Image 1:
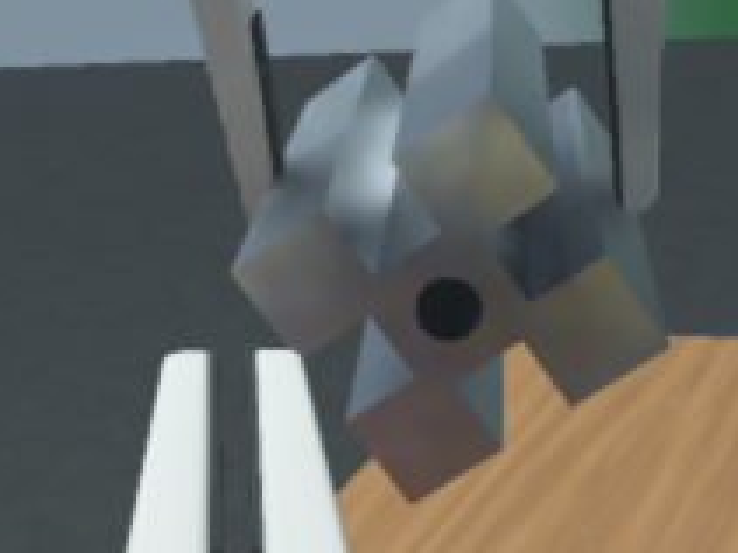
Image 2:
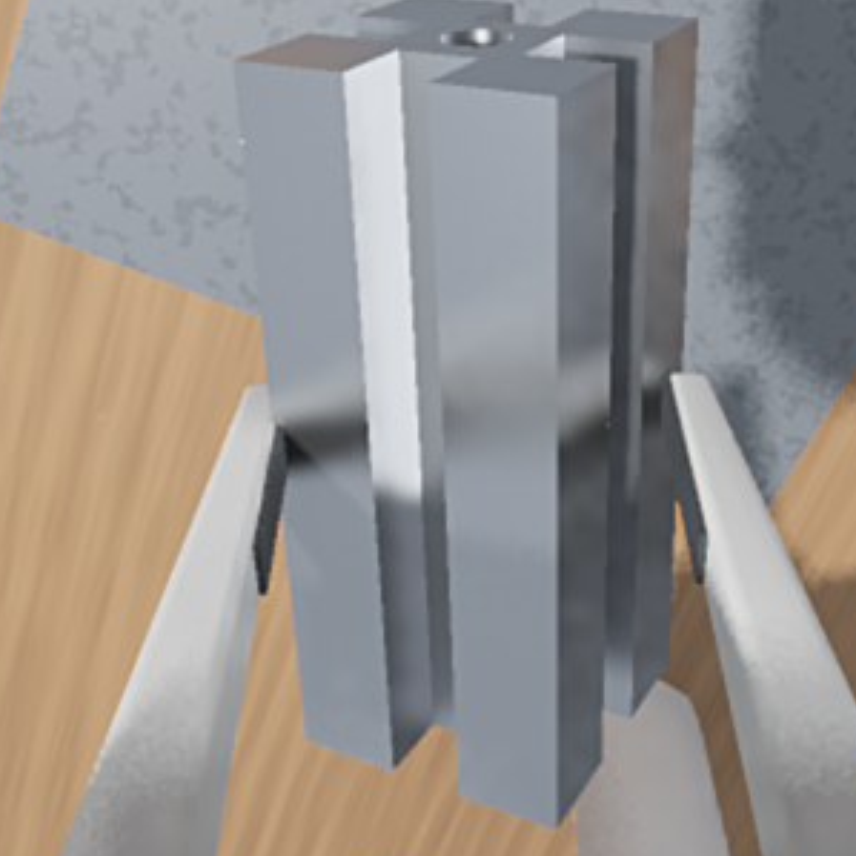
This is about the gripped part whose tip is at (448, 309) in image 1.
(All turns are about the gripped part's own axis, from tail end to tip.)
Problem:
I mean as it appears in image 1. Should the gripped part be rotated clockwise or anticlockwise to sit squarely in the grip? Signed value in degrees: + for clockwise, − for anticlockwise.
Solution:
29
